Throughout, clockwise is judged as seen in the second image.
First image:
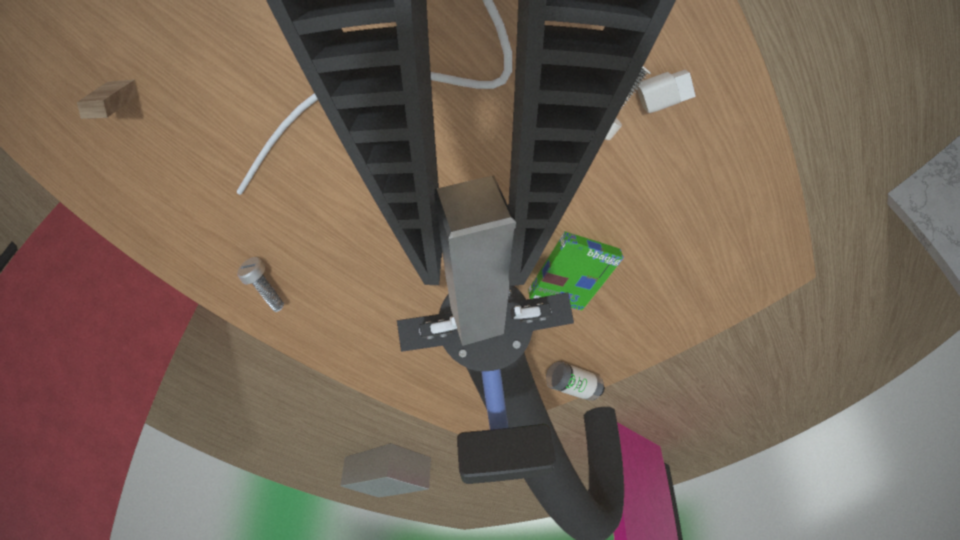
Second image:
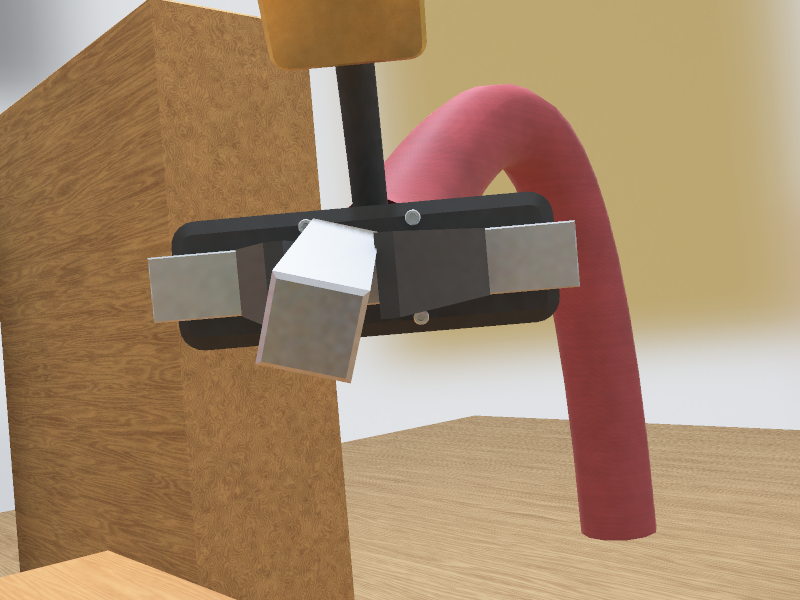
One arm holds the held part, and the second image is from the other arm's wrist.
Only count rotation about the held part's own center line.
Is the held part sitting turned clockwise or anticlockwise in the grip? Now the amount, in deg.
clockwise, 17°
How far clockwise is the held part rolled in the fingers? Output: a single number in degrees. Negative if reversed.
17
